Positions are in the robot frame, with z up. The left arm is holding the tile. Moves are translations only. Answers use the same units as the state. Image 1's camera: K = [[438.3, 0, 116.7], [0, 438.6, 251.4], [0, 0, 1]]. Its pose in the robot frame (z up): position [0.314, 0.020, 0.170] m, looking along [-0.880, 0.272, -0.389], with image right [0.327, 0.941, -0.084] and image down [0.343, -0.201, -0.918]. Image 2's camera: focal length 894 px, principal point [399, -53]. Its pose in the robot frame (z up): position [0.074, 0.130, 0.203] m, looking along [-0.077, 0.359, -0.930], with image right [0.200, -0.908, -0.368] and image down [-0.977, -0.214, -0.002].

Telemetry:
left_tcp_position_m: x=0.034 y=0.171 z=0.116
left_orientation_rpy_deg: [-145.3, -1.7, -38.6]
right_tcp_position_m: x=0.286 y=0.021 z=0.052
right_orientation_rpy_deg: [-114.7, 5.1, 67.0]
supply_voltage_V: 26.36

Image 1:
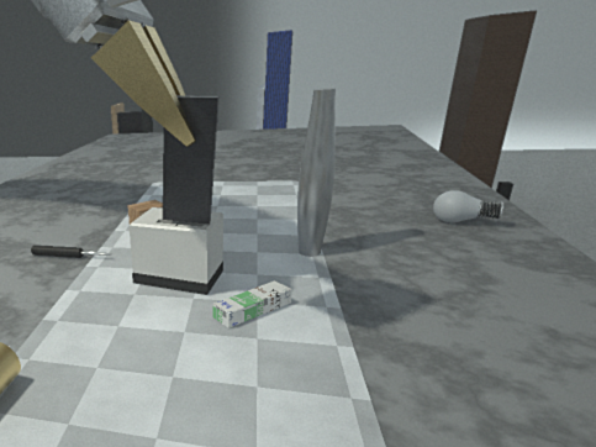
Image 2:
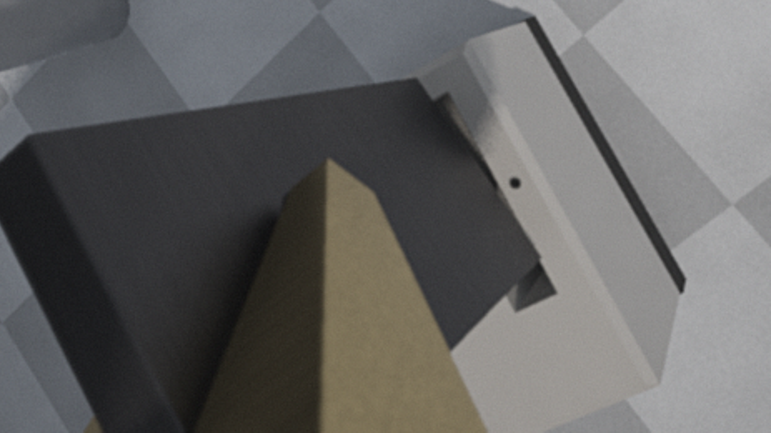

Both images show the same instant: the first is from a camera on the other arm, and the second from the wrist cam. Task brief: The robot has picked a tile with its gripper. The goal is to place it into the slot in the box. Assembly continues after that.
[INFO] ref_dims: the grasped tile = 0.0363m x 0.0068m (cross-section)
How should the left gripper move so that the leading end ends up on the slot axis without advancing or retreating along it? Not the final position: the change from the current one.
x=-0.004 y=-0.004 z=0.000
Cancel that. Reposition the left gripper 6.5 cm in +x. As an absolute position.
x=0.099 y=0.171 z=0.116
